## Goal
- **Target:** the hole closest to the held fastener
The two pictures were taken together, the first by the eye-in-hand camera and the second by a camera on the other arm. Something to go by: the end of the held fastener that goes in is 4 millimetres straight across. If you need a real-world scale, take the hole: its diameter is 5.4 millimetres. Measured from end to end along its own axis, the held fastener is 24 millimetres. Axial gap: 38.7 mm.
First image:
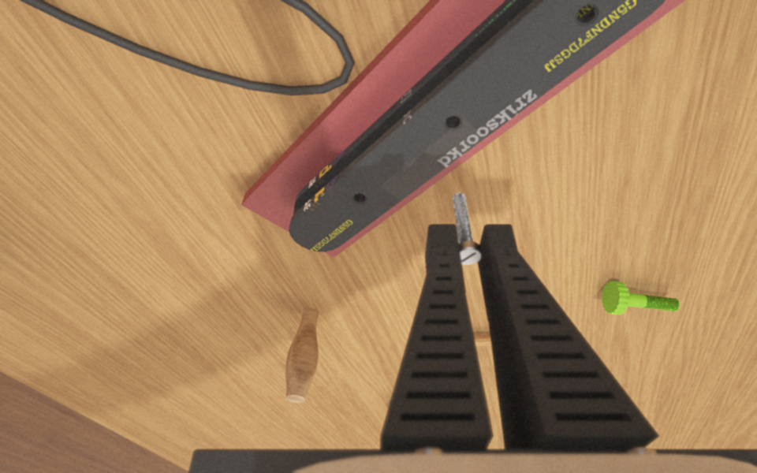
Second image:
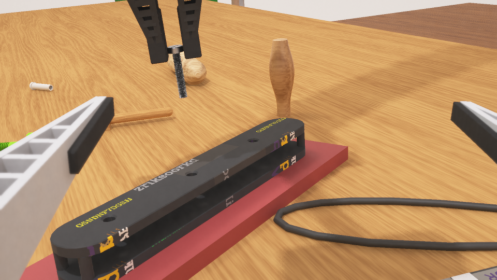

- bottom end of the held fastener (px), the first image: [458, 196]
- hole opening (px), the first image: [453, 123]
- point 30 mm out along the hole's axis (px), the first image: [457, 178]
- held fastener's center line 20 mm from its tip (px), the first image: [466, 245]
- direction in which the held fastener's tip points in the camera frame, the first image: [0.00, -0.75, 0.66]
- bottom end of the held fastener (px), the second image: [183, 97]
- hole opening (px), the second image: [191, 173]
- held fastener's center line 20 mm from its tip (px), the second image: [176, 55]
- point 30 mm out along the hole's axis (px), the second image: [185, 115]
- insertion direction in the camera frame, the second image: [0.07, 0.94, 0.32]
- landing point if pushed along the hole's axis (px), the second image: [192, 173]
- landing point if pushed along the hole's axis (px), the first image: [452, 123]

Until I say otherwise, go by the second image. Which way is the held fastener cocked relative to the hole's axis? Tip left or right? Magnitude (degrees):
right, 3 degrees
